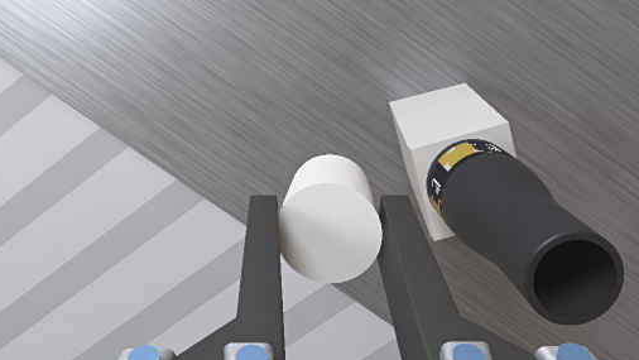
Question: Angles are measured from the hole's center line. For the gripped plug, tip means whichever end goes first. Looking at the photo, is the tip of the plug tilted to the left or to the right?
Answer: To the right.
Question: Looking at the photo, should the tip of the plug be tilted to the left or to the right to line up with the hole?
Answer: To the left.
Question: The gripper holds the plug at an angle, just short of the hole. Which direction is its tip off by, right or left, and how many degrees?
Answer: Right, 7.3 degrees
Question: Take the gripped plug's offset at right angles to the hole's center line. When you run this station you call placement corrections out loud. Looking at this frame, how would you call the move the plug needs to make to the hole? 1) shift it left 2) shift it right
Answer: 2
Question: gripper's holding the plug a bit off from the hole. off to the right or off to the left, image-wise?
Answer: to the left
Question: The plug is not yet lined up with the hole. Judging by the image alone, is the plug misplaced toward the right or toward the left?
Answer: Toward the left
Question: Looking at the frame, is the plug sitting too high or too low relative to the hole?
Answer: Too high
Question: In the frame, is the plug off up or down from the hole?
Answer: up
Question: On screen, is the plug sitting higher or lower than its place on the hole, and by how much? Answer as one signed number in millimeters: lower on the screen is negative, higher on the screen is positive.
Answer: +22.2 mm
